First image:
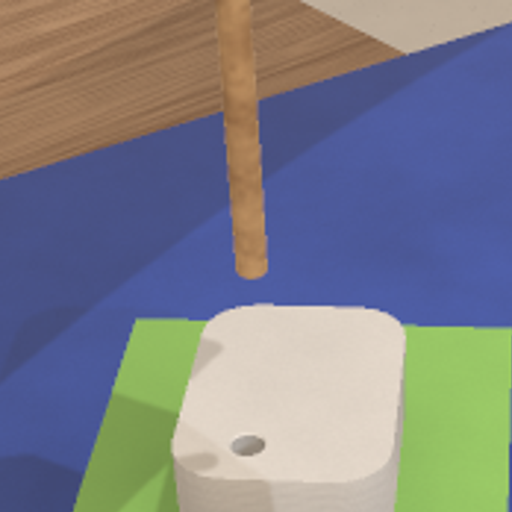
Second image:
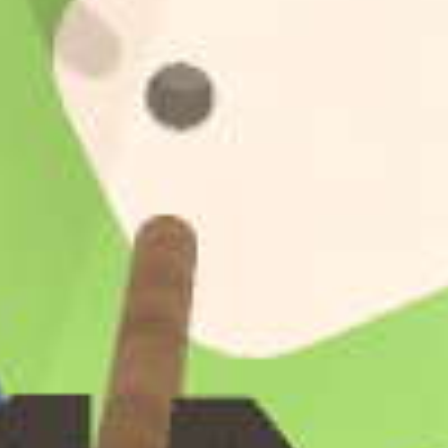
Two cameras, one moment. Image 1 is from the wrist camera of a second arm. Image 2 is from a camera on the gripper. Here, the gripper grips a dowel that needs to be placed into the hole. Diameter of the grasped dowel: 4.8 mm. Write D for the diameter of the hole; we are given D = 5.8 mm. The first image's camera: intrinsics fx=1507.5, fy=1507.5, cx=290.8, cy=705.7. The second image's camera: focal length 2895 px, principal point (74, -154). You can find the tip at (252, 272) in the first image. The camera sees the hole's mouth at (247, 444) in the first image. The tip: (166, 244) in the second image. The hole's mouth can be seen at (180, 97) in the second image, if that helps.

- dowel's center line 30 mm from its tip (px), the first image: (237, 77)
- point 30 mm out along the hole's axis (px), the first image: (234, 286)
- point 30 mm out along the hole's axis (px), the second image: (165, 190)
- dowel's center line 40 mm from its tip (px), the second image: (138, 430)
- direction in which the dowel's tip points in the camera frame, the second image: [0.07, -0.15, 0.99]
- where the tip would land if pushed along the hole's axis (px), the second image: (182, 134)
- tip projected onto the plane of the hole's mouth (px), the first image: (264, 449)

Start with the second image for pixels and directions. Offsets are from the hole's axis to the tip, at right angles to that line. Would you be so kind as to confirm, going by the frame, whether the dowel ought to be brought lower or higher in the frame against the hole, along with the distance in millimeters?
Higher, 3.3 mm

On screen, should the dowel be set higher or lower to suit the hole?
higher

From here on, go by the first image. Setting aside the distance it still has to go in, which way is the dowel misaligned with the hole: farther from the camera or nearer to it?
Nearer

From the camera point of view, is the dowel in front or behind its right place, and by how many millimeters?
In front, 1.7 mm
